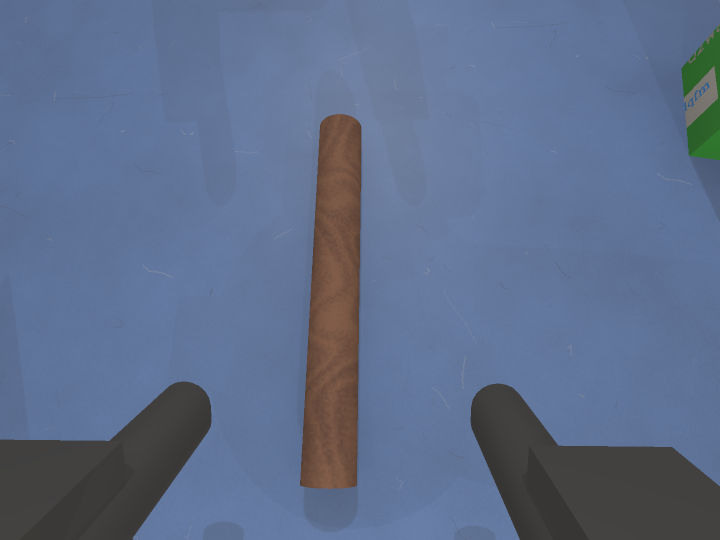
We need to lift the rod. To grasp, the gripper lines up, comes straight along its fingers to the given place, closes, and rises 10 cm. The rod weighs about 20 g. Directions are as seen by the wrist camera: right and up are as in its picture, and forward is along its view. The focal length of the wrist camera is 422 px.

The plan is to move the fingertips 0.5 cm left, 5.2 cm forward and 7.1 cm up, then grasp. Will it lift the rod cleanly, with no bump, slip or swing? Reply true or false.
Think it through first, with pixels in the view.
Open fingertips: [247, 176] and [421, 175]
Their height above the table: 2.0 cm
Way in: clear.
The fingers overlap it by 0.2 cm from their tips.
They meet a corner or a slope.
That's too steep for friction to hold.
Answer: false

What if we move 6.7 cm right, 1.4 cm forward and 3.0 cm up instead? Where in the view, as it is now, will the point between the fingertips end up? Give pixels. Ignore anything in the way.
[576, 289]

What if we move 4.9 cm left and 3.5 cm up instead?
[143, 270]
